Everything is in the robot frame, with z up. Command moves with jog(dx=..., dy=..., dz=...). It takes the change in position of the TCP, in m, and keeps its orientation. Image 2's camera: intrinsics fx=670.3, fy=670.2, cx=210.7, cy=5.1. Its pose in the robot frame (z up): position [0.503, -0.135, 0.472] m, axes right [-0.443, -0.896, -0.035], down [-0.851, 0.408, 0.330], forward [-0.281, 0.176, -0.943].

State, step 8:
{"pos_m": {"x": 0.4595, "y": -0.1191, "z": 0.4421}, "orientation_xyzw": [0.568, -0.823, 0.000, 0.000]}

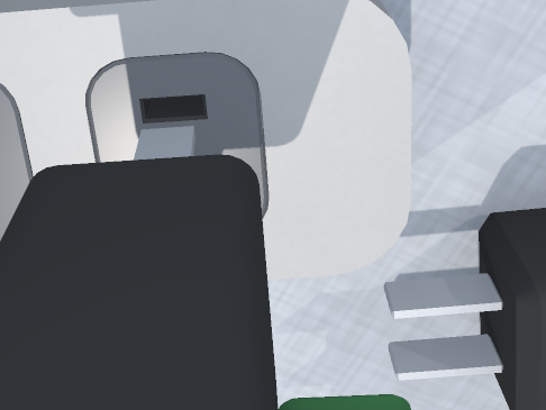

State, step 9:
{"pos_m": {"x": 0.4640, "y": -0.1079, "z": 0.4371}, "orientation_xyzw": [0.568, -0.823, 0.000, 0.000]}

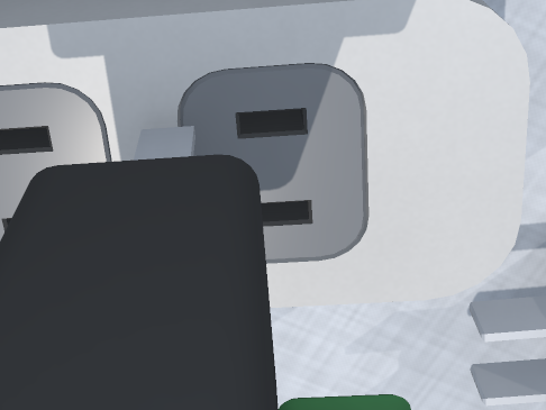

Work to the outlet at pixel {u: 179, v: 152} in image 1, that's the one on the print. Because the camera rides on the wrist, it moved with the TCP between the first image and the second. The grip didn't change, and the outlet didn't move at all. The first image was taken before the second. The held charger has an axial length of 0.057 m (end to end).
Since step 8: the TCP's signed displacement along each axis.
{"x": 0.0045, "y": 0.0112, "z": -0.0050}
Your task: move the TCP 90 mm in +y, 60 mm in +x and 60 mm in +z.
jog(dx=0.0600, dy=0.0900, dz=0.0600)
